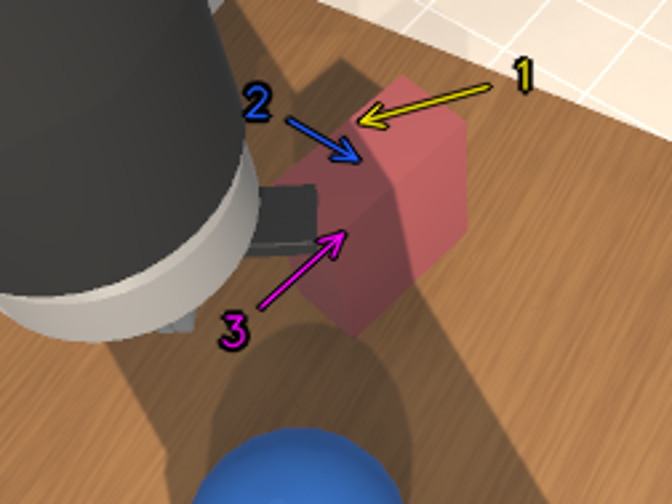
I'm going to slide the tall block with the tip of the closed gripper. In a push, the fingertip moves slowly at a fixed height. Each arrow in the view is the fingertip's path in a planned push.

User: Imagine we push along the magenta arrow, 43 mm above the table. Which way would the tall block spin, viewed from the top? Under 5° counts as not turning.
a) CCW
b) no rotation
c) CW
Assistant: b
